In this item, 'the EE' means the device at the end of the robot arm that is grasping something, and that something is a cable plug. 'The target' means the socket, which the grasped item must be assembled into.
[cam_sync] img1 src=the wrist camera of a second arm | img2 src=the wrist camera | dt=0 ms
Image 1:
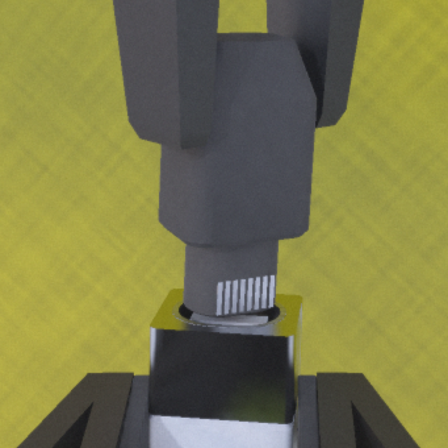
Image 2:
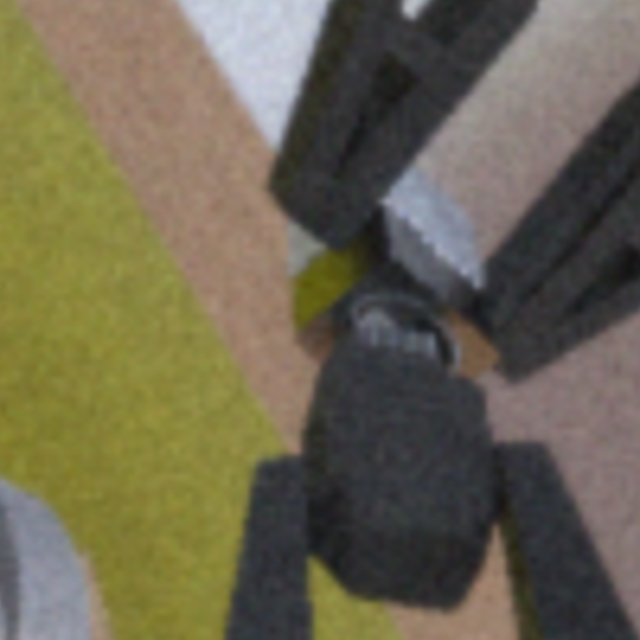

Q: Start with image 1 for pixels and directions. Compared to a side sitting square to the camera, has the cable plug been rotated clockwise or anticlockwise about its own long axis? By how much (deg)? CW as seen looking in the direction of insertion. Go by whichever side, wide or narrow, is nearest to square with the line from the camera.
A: anticlockwise, 27°
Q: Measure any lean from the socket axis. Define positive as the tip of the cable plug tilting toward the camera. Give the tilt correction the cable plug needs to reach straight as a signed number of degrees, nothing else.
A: 2
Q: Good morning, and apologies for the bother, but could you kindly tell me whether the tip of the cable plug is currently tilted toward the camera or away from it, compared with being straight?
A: Away
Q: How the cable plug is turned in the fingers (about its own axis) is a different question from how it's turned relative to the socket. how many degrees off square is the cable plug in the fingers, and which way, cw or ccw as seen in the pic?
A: 15° cw
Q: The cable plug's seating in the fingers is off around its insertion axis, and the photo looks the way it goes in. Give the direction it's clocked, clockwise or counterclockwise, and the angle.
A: clockwise, 15°
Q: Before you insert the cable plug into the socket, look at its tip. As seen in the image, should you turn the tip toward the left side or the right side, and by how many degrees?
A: The right side, 2 degrees
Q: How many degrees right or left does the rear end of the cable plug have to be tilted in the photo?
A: 2° left.
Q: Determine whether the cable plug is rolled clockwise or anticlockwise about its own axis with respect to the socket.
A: anticlockwise
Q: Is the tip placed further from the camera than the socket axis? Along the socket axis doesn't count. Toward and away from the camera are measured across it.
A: yes
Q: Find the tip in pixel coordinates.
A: (229, 302)
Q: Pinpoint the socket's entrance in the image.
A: (229, 310)
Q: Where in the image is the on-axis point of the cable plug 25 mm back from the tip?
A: (241, 72)
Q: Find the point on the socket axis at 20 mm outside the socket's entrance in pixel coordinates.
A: (233, 123)
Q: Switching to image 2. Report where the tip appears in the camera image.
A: (386, 361)
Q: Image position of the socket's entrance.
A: (397, 347)
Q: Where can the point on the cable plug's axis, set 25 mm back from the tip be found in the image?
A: (407, 538)
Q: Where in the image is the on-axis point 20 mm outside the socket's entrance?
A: (416, 491)
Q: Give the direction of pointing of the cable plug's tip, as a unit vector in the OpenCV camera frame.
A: [-0.07, -0.34, 0.94]
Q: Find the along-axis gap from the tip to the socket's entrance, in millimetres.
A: 0.3 mm
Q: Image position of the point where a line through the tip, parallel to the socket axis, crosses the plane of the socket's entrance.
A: (386, 359)
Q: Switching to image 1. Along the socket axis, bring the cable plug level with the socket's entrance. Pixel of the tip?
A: (229, 305)
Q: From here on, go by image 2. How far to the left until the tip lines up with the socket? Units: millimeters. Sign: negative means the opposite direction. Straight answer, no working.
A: -1.1
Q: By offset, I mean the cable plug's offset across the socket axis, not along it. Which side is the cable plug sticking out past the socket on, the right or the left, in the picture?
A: left
